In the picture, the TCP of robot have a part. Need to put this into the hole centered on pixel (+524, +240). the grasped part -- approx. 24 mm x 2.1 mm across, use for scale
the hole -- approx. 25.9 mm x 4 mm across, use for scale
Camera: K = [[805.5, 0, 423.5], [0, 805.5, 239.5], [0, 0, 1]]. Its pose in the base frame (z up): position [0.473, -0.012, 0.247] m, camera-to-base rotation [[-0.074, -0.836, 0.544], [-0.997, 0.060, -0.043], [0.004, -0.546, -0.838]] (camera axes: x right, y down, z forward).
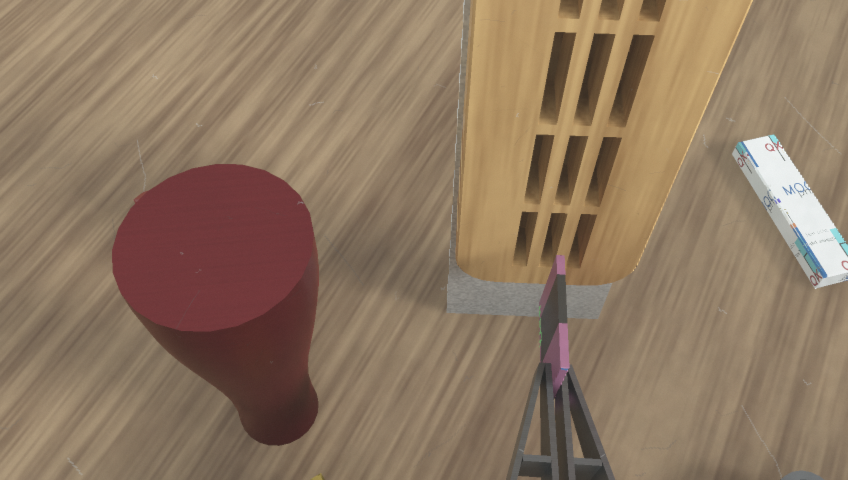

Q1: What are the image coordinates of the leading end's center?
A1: (551, 279)
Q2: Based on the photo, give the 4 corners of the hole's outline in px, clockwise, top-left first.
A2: (521, 211), (538, 212), (526, 266), (511, 265)
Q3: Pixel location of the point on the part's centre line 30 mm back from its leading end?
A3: (554, 382)
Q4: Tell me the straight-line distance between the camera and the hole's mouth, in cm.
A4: 21.2 cm
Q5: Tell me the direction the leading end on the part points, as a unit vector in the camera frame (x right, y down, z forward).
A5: [0.07, -0.81, 0.58]
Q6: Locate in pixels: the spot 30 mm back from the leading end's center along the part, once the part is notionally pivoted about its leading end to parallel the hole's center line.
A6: (556, 384)
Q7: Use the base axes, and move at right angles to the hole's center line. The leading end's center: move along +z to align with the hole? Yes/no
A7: Yes
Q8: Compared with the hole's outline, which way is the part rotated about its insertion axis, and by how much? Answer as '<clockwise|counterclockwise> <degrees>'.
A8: clockwise 3.7
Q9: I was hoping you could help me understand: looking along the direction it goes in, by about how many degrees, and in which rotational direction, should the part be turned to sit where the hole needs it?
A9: 3.7° counterclockwise
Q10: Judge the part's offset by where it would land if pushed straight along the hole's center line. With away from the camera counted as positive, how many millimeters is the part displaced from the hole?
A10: 11 mm
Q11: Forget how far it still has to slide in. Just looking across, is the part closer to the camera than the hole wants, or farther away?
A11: farther away
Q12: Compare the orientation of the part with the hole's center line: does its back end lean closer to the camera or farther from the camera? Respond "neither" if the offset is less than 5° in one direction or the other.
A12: neither
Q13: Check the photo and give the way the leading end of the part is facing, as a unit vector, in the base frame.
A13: [0.99, -0.14, -0.04]
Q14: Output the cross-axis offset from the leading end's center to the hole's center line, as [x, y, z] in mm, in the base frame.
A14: [1.0, 8.0, 10.0]
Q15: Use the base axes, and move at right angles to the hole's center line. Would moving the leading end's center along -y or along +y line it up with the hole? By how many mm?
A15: +y, 8 mm
